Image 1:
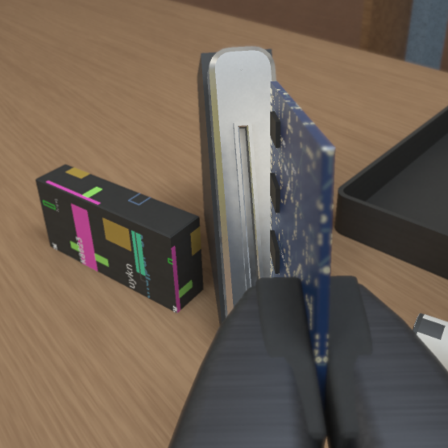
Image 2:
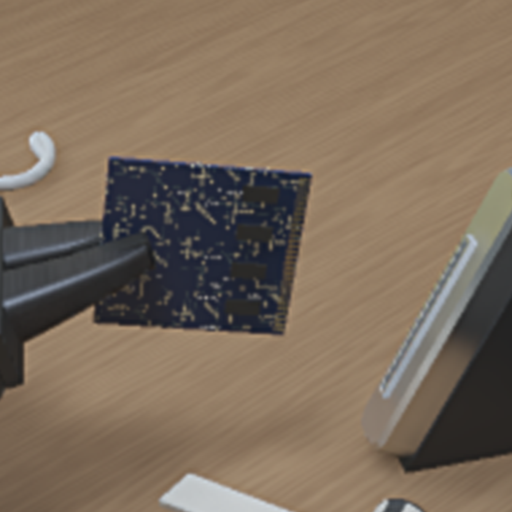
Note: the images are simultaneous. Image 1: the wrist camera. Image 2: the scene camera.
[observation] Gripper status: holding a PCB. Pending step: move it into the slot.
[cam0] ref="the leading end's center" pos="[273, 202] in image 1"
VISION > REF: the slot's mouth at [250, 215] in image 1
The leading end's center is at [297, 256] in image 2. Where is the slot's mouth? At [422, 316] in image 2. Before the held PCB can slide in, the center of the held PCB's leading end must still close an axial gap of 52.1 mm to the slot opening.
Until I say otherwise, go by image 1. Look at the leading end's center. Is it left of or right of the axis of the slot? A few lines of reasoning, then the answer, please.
Leading end at [273, 202], slot at [250, 215]
Gap along the axis ≈ 52.1 mm
Pushed straight in, it lands at [247, 198]
Its miss has a component of 2.7 px left
Scale that way ≈ 2.88 px/mm
Offset = 2.7 / 2.88 = 0.9 mm
Answer: left

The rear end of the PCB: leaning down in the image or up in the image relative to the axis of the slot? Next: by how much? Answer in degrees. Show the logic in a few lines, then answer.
Leading end at [273, 202]
50 mm back along its center line: [304, 307]
If it were straight, that would be at [327, 212]
The difference has a component of 96.3 px down in the image
At about 6.25 px/mm, that's 96.3 / 6.25 = 15.4 mm
Its rear end leans asin(15.4 / 50) = 18° that way, so its leading end points up in the image
Answer: down, 18 degrees

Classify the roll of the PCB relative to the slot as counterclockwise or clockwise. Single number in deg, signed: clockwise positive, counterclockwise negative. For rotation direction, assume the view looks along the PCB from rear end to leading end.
2

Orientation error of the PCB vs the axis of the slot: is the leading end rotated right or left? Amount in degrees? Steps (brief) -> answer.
Leading end at [273, 202]
50 mm back along its center line: [304, 307]
If it were straight, that would be at [327, 212]
The difference has a component of 19.4 px left
At about 6.16 px/mm, that's 19.4 / 6.16 = 3.1 mm
Its rear end leans asin(3.1 / 50) = 4° that way, so its leading end points right
Answer: right, 4 degrees

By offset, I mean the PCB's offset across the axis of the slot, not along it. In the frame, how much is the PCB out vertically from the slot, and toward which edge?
6.0 mm, toward the top edge

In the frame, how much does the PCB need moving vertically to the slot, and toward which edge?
6.0 mm, toward the bottom edge
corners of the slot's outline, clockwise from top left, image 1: [239, 127], [247, 126], [260, 304], [252, 305]
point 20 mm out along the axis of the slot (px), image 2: [372, 300]
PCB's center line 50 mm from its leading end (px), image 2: [146, 245]
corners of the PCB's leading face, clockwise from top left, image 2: [311, 175], [312, 177], [284, 333], [284, 330]
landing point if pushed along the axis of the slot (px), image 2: [430, 301]

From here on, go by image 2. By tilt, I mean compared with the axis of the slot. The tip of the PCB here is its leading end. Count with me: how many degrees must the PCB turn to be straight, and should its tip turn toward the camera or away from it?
12 degrees, away from the camera.

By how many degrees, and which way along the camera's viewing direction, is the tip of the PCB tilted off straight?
12° toward the camera

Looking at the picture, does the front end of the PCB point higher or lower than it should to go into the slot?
higher
